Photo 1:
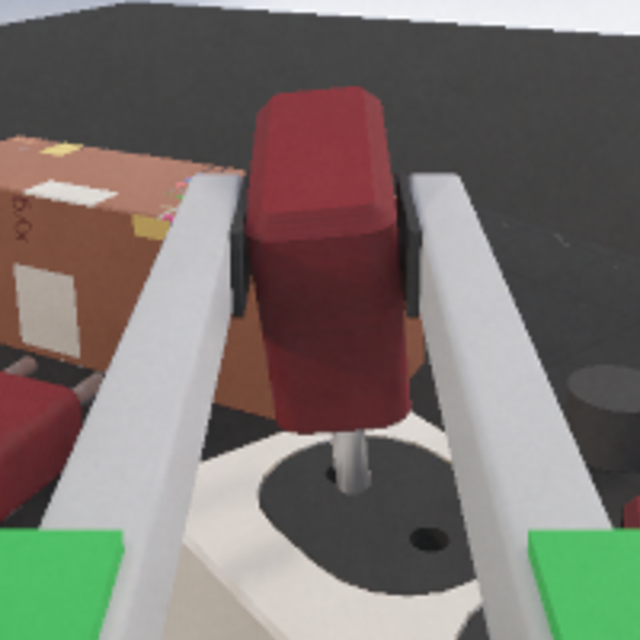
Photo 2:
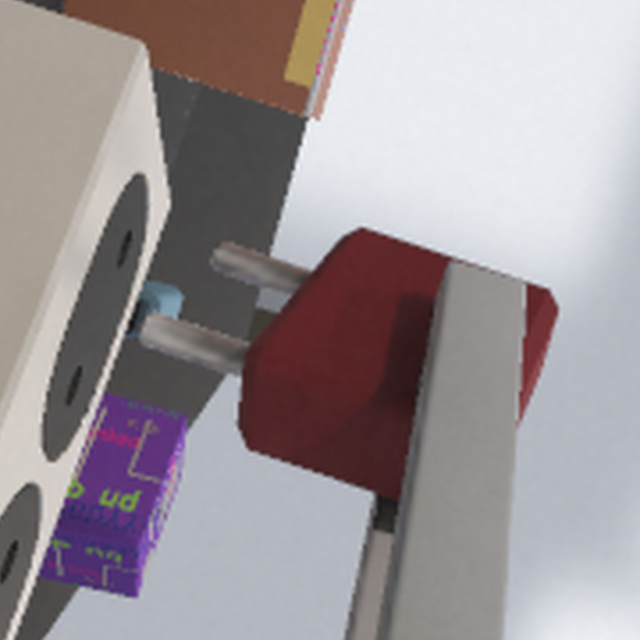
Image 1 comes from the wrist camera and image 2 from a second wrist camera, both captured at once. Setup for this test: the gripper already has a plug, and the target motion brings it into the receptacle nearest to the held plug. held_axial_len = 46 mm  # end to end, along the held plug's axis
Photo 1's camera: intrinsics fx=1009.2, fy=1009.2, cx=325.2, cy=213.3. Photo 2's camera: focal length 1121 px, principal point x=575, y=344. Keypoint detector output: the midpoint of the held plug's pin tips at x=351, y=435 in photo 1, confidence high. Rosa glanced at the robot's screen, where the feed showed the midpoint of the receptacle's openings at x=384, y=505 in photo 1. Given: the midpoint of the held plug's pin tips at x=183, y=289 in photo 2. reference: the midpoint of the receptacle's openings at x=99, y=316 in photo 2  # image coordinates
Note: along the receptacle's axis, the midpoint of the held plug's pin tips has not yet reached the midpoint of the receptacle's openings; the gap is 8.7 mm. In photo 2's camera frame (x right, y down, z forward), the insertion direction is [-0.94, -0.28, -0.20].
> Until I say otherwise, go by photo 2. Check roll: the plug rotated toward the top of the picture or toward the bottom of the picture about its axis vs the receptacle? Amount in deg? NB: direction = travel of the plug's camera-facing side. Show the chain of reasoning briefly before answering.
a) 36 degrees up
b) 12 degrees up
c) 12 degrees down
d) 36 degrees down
Across its tip, its midline runs from x=182, y=302 to x=184, y=276
Matched to the receptacle, that would run from x=187, y=295 to x=179, y=283
So it's rolled about 36° toward the top of the picture
So: a
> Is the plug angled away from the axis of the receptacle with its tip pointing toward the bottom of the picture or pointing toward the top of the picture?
Up
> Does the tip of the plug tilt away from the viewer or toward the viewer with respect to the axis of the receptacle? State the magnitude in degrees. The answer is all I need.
Away, 13 degrees
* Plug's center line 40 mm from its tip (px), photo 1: x=323, y=190
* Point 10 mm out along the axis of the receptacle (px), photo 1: x=385, y=443
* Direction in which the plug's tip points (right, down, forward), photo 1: [0.10, 0.85, 0.51]
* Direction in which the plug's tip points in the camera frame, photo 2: [-0.95, -0.32, 0.03]
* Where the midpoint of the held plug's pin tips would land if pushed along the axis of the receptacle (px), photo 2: x=115, y=269
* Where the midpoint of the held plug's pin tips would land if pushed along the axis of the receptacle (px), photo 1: x=350, y=487
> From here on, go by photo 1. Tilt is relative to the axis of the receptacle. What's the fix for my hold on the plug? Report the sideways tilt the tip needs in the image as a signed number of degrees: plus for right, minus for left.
-5°
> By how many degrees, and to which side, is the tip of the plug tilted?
5° to the right
